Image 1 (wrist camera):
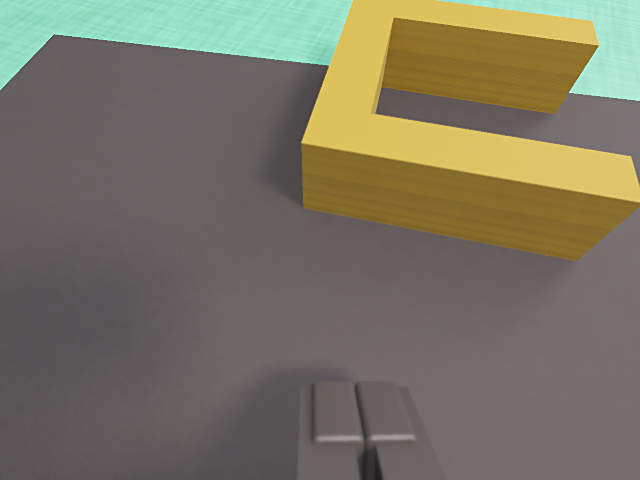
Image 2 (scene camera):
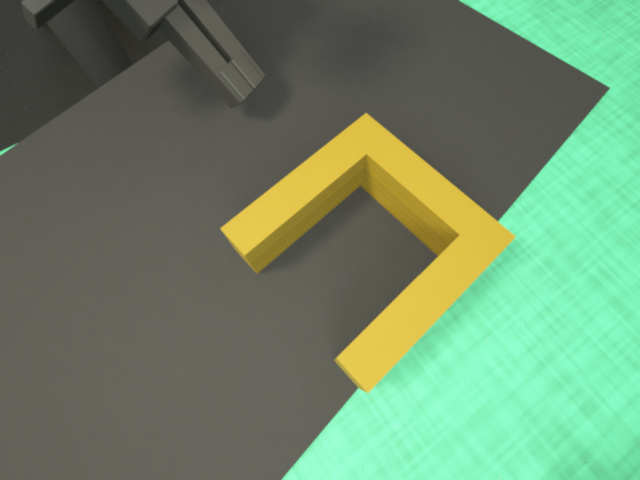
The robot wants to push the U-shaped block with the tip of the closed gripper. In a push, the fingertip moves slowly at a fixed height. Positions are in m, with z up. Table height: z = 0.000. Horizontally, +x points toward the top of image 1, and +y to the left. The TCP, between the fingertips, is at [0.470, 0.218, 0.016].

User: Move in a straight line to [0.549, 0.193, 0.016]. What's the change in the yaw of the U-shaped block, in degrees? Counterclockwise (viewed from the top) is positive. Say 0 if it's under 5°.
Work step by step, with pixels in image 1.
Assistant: The push goes from [353, 415] to [415, 170].
In image 1, it goes mostly up.
The center of mass is at [430, 106].
The push's line passes through the center of mass.
Pushing up, through the center of mass, slides it with almost no turn.
Answer: 0
